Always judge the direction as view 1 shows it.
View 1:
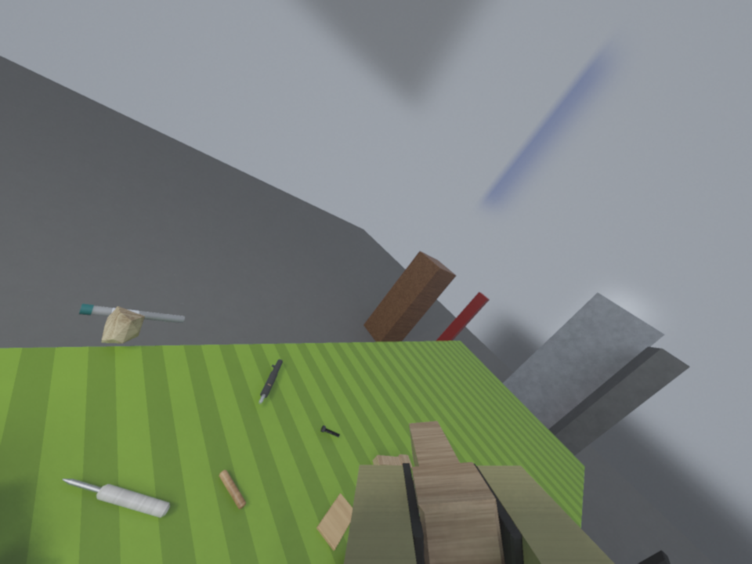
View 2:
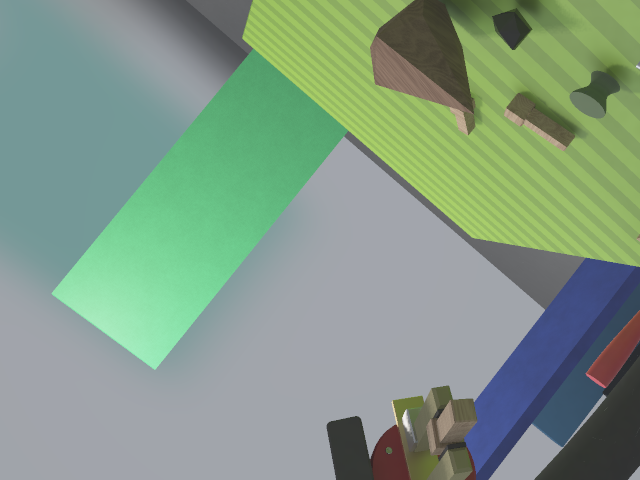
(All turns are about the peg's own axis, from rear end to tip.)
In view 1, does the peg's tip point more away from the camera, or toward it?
away
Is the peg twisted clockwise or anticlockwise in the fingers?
anticlockwise
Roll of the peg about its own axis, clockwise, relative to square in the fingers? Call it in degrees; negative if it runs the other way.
-5
